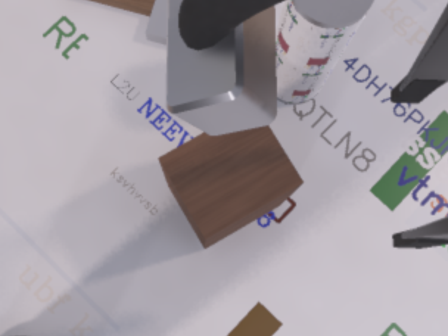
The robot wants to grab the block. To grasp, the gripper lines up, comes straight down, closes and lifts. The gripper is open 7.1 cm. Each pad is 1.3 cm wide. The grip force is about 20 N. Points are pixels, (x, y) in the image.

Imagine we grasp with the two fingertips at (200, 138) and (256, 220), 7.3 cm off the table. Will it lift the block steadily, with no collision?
Yes.
